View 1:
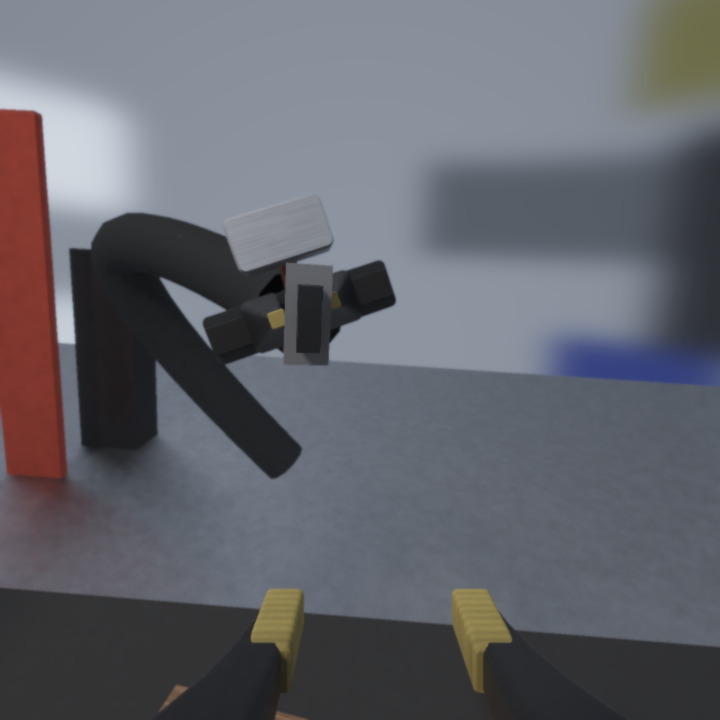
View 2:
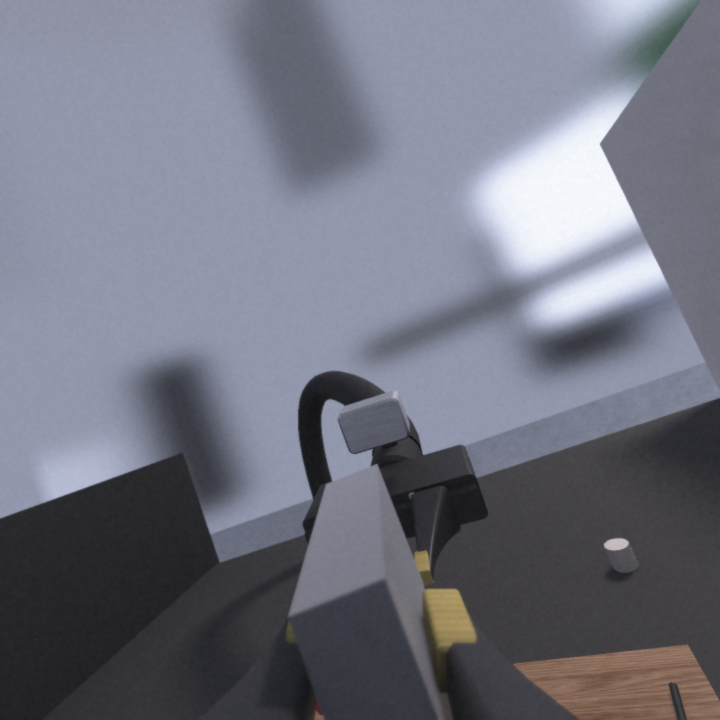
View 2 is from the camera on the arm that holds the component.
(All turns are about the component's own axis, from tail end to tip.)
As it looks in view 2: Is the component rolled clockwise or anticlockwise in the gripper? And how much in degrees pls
21° anticlockwise
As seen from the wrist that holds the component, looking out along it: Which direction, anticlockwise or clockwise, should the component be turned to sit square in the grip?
Clockwise
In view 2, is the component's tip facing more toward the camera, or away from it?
Away
